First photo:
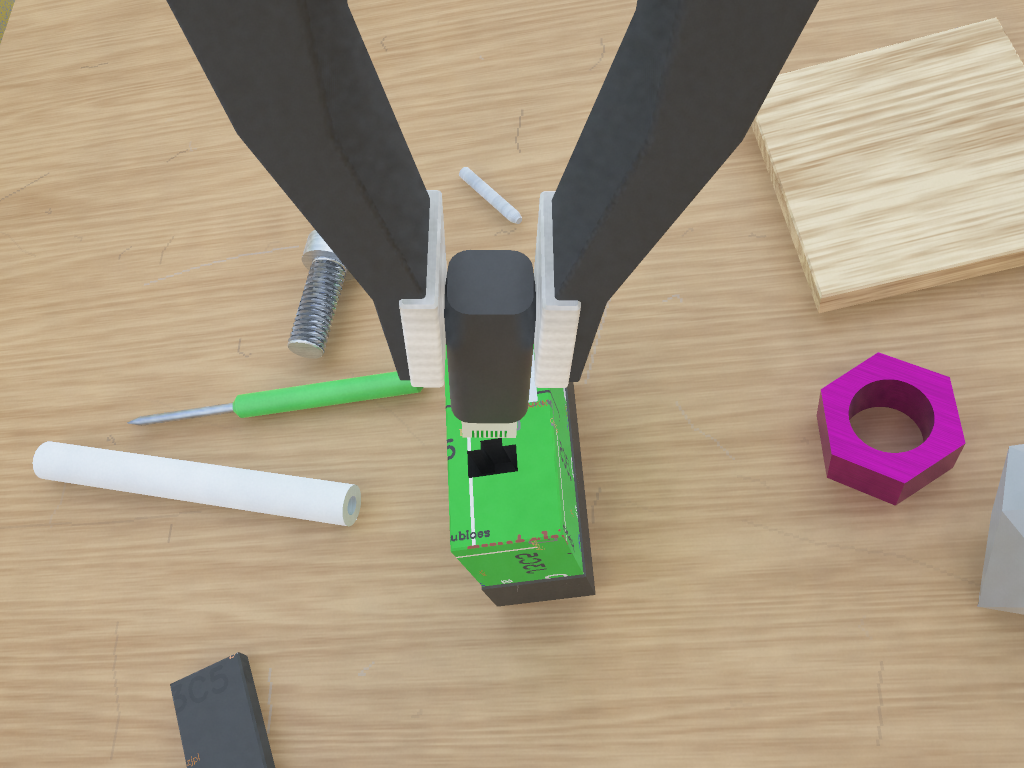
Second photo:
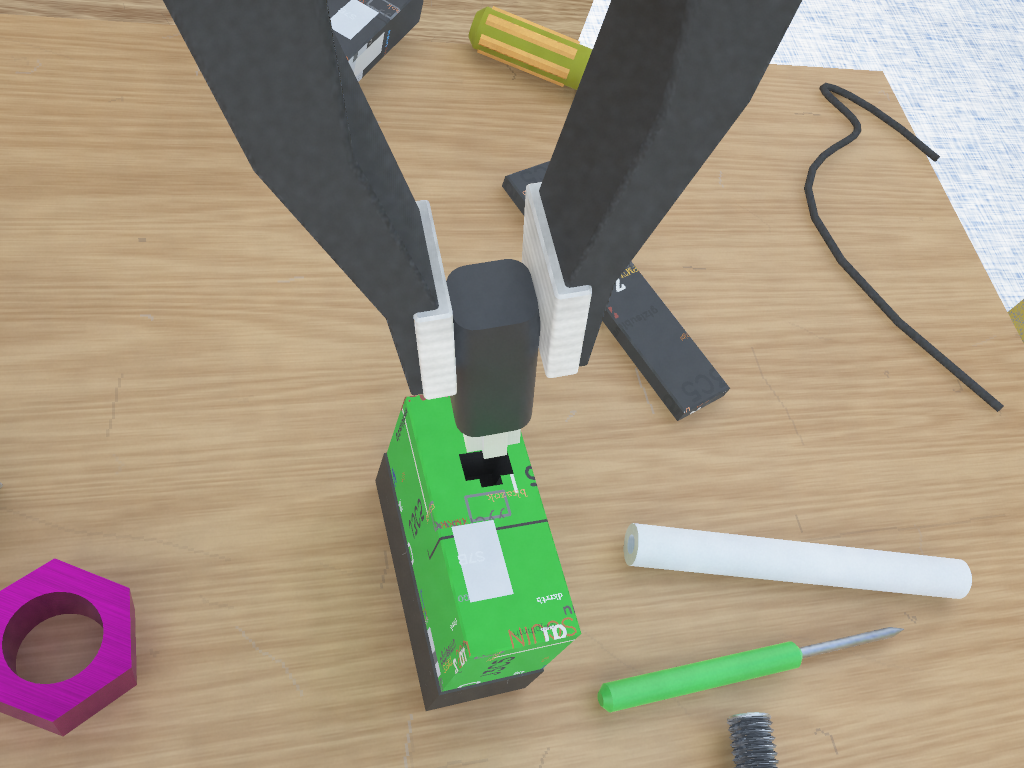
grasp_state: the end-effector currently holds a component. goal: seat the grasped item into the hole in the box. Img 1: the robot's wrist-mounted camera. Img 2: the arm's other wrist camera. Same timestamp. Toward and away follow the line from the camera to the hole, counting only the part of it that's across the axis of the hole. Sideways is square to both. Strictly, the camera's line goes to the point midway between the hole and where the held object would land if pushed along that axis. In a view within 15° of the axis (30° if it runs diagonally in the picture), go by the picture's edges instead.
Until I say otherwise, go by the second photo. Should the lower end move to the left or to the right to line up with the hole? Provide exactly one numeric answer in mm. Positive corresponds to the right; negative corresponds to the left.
+2
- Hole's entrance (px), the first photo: (492, 461)

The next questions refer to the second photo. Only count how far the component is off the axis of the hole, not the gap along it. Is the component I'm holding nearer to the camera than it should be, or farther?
It's nearer than it should be.

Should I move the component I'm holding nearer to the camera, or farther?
I should move it farther.
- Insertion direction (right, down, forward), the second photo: [-0.25, 0.50, 0.83]
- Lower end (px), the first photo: (489, 424)
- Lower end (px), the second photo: (490, 434)

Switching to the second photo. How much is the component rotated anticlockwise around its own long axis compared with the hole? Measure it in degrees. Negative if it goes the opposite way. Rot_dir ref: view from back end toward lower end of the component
-3
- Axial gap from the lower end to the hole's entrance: 18 mm
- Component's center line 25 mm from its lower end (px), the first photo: (489, 370)
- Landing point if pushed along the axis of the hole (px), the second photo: (472, 469)
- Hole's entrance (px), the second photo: (486, 464)

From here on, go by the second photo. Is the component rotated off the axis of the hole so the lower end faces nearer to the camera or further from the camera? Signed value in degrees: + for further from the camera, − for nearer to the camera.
+8

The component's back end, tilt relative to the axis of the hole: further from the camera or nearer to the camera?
Nearer
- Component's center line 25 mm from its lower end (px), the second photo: (490, 381)
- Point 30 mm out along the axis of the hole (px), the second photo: (518, 402)

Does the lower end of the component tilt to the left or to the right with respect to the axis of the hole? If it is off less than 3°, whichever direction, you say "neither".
Right

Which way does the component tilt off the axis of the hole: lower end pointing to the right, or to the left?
Right
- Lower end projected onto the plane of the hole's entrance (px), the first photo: (507, 455)

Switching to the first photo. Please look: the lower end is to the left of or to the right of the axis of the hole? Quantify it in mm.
4 mm right

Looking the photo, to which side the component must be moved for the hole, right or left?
Left
